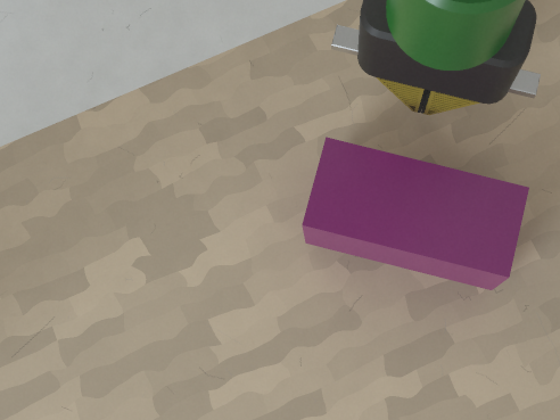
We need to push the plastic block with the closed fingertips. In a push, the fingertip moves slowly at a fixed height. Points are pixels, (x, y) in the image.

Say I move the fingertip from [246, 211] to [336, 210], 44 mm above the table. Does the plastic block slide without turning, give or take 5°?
Yes.
